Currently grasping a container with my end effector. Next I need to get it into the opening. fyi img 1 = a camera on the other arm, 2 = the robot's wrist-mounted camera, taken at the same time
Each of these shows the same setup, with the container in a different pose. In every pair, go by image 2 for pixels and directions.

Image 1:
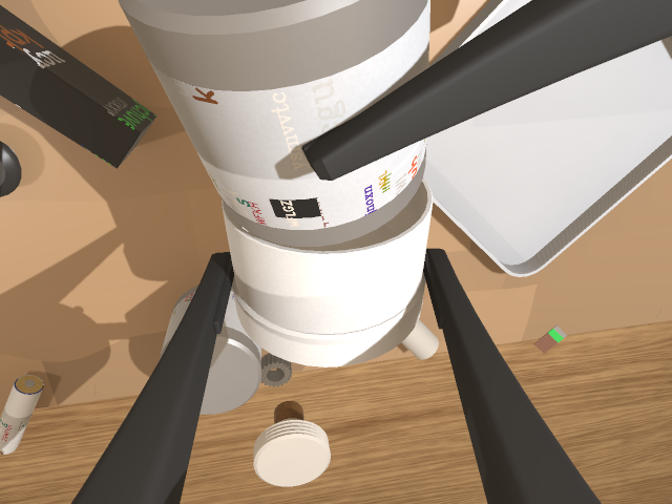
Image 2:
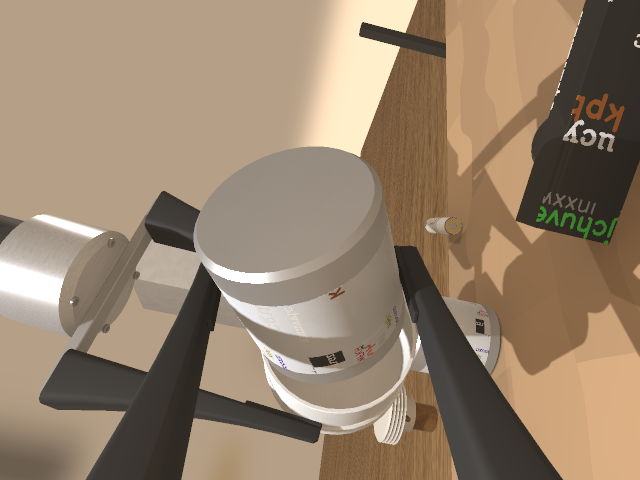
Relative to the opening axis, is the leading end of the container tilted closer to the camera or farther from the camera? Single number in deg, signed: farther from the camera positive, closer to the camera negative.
-12
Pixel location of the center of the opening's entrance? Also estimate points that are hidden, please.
[337, 330]

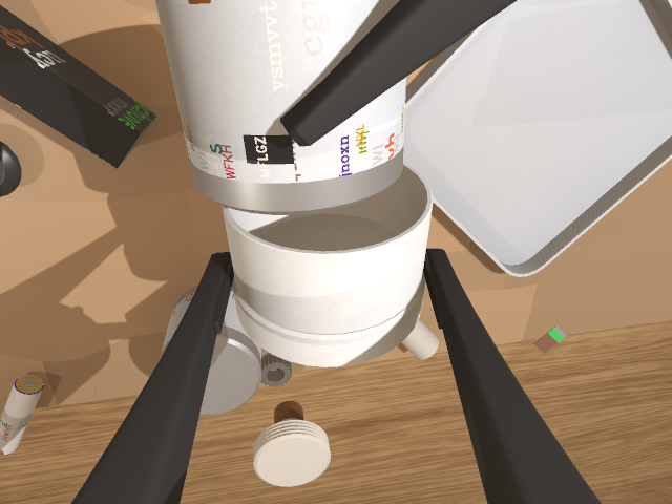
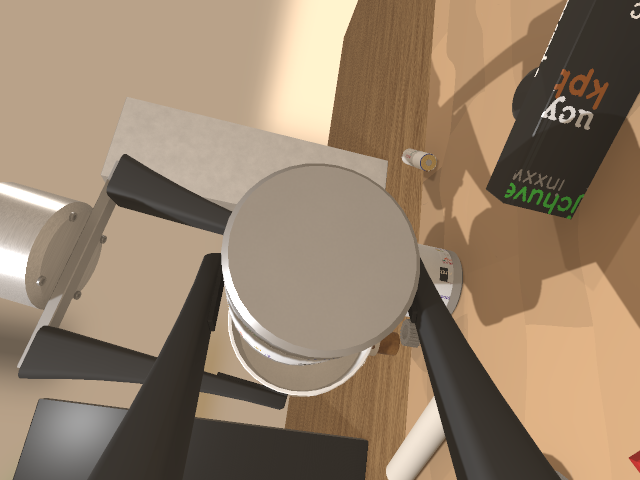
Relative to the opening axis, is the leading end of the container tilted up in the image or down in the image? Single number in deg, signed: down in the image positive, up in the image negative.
0
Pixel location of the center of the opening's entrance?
[303, 316]

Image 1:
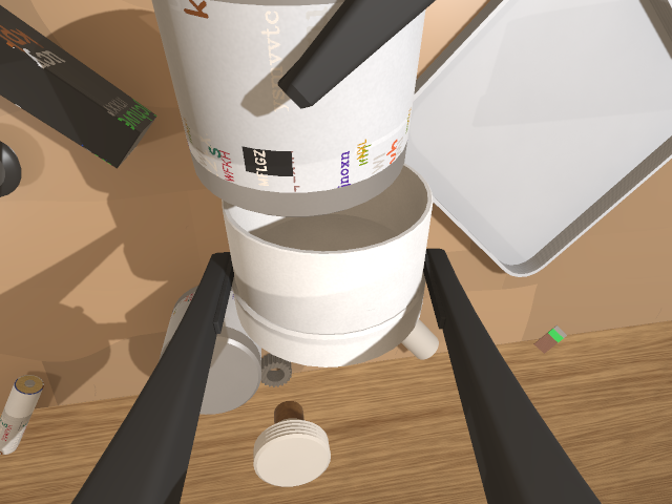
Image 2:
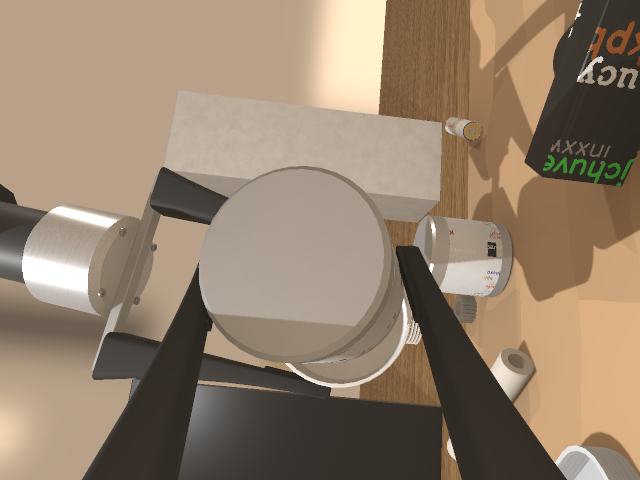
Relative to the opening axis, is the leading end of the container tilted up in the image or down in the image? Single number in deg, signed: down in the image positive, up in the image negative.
1
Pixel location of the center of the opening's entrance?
[337, 311]

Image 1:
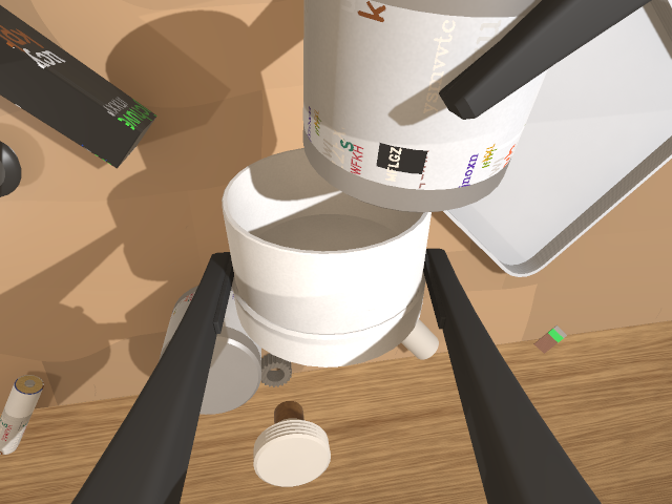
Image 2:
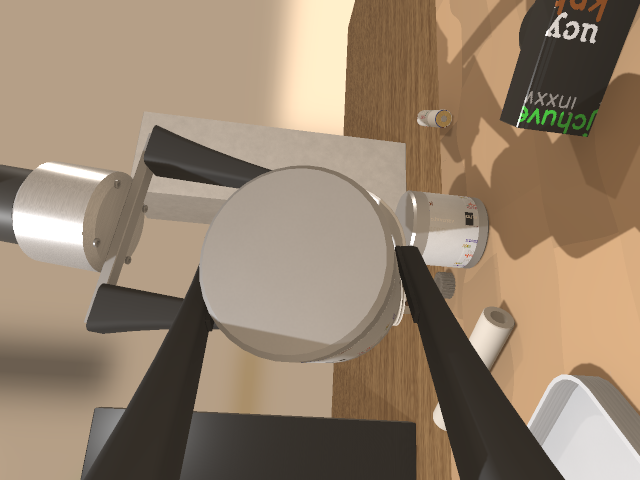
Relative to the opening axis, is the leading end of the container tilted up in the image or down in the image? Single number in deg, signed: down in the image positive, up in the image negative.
-2
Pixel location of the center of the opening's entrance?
[336, 246]

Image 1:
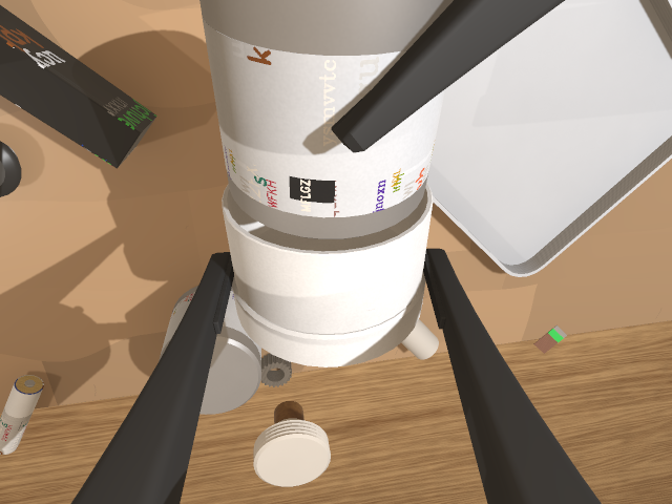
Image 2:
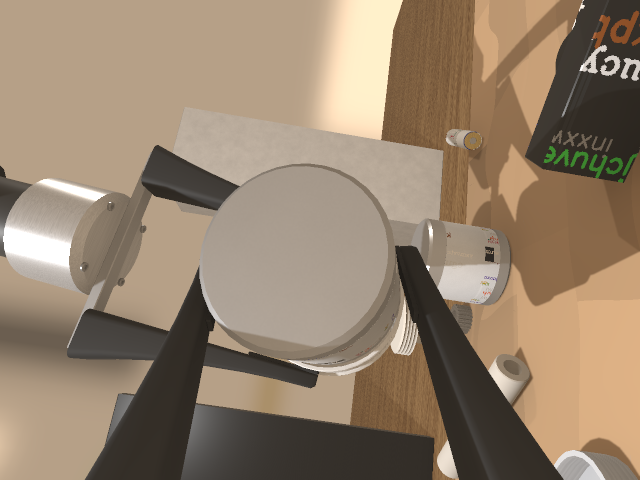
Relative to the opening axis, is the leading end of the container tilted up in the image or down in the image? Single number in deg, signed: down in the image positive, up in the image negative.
0
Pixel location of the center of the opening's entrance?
[327, 292]

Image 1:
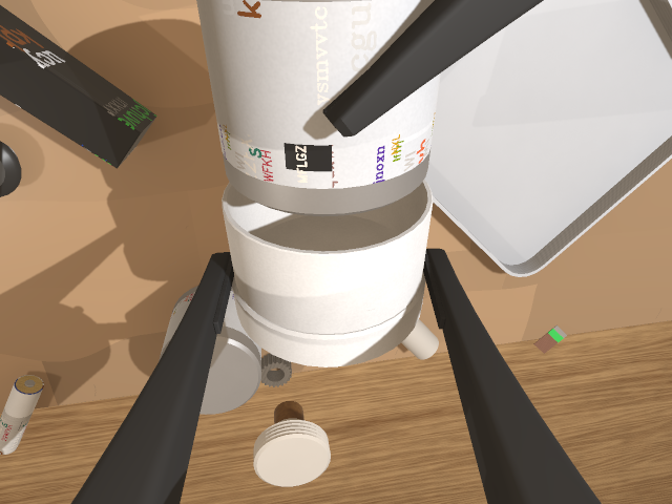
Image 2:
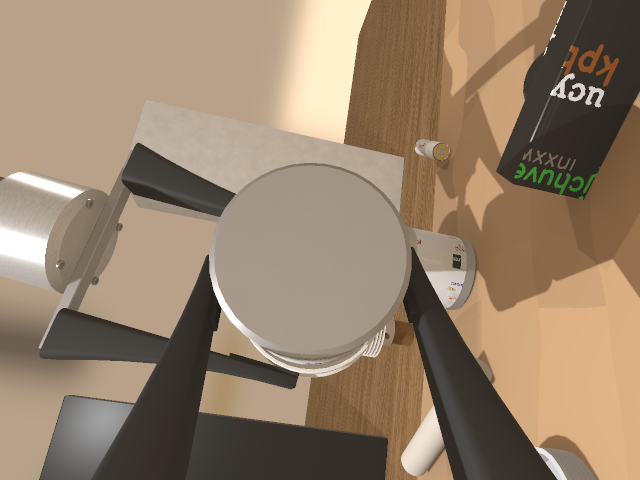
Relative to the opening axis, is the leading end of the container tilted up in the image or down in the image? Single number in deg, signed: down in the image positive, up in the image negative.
0
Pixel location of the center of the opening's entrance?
[312, 296]
